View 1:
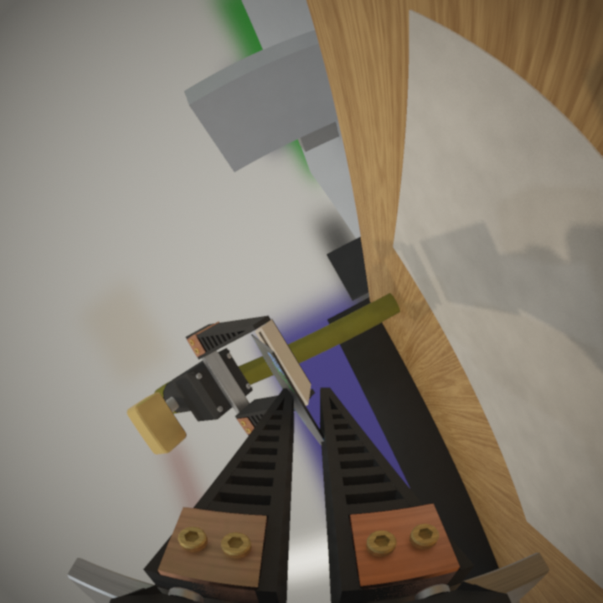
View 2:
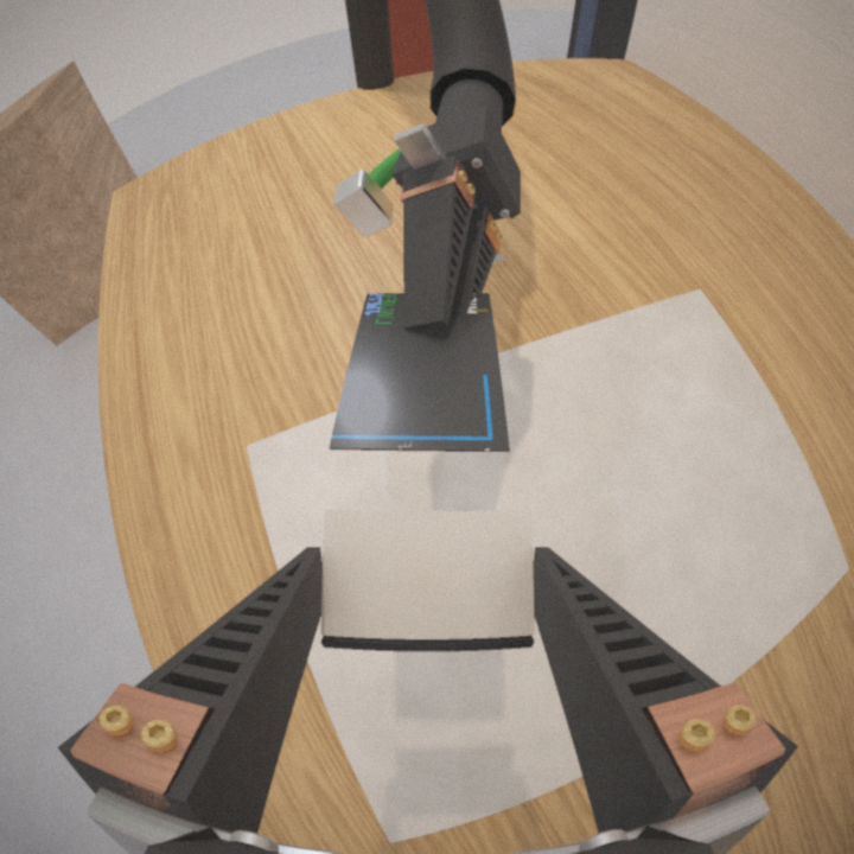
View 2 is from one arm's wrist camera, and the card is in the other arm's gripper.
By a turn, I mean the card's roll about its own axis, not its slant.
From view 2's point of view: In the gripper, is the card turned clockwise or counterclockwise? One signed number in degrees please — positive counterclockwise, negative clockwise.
-28

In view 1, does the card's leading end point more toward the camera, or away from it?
Away

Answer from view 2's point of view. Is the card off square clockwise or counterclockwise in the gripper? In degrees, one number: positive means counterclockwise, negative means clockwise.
-28

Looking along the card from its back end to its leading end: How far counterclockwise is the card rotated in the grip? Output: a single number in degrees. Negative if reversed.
28

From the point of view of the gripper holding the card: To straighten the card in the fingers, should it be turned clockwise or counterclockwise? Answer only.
Clockwise
